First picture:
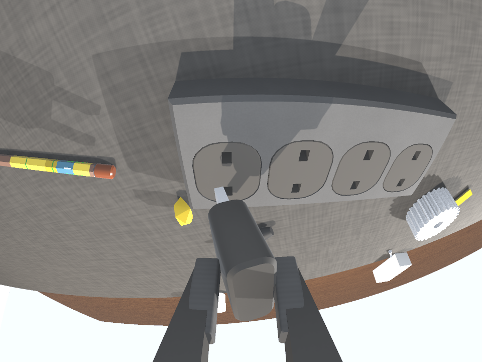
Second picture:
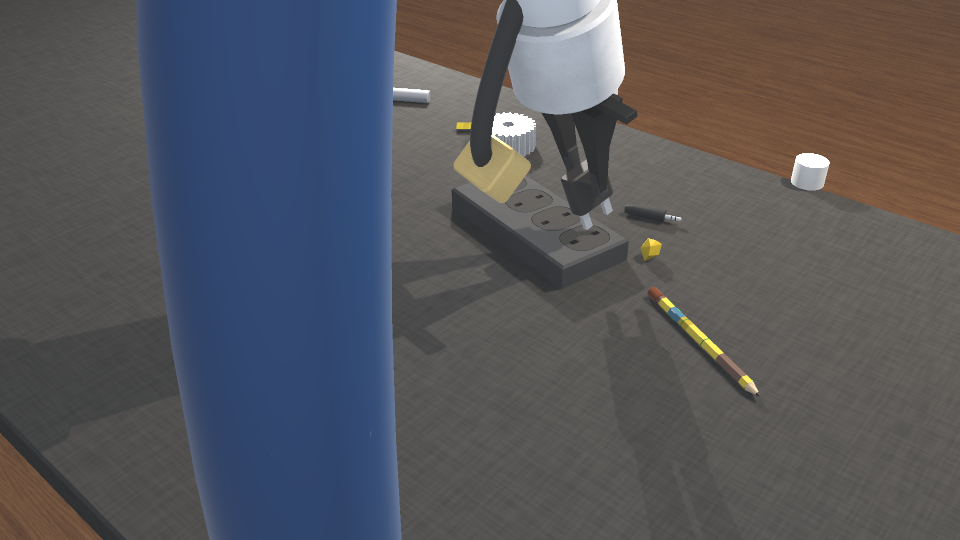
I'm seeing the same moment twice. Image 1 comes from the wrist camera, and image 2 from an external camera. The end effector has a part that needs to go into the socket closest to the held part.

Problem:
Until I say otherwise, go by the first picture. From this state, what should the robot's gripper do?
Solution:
Tilt the part's back end 12° left and 15° farther from the camera, pivoting on its tip. Move the part 2.9 mm right and 10.2 mm closer to the camera. Then slide it straight in.
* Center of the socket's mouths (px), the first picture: [227, 175]
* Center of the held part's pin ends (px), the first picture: [222, 212]
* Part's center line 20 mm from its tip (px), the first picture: [233, 241]
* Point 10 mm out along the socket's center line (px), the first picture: [228, 191]
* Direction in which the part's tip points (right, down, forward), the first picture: [-0.28, -0.49, 0.82]
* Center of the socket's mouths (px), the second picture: [584, 237]
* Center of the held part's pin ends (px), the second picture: [598, 220]
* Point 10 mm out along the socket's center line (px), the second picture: [585, 226]
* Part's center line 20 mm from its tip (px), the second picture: [591, 198]
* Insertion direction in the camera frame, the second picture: [0.01, 0.82, 0.57]
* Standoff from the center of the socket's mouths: 13.7 mm
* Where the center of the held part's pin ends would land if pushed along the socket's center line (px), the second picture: [597, 235]
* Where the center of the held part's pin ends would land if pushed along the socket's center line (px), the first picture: [221, 190]

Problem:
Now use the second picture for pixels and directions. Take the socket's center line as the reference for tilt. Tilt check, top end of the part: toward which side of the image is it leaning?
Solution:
Left
